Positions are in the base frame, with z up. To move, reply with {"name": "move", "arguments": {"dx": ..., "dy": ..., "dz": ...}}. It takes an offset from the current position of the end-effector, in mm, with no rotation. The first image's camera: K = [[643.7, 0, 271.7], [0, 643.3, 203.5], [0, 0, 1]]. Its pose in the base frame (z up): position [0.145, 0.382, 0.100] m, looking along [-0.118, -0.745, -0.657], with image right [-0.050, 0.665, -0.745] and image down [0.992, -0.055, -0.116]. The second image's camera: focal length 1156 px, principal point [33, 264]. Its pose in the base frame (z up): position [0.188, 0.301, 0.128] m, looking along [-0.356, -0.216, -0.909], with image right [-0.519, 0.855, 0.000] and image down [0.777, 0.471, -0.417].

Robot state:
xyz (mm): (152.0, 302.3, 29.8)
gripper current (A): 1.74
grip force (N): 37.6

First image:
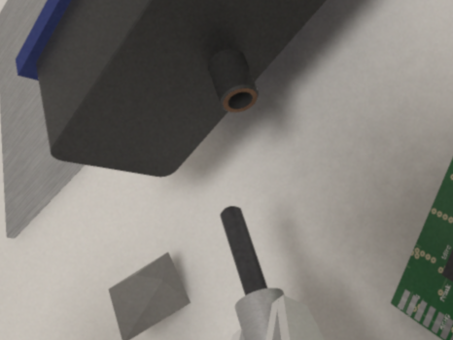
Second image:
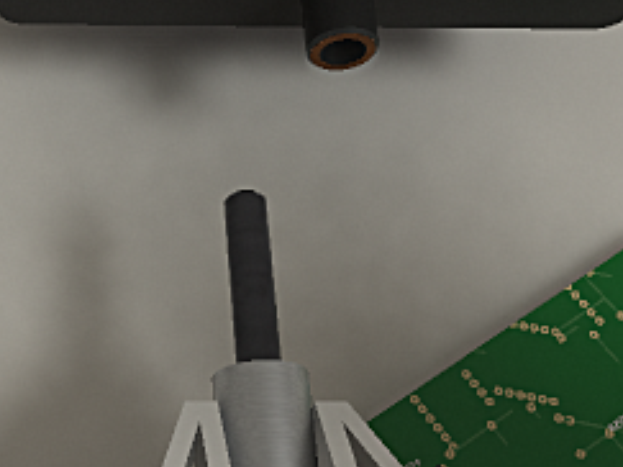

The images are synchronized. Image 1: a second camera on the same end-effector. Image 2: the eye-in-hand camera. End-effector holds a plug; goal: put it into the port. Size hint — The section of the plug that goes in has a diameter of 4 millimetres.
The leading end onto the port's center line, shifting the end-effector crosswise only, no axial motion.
{"name": "move", "arguments": {"dx": -5.6, "dy": 9.5, "dz": -0.1}}

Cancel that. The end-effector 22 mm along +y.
{"name": "move", "arguments": {"dx": 0.0, "dy": 22.0, "dz": 0.0}}
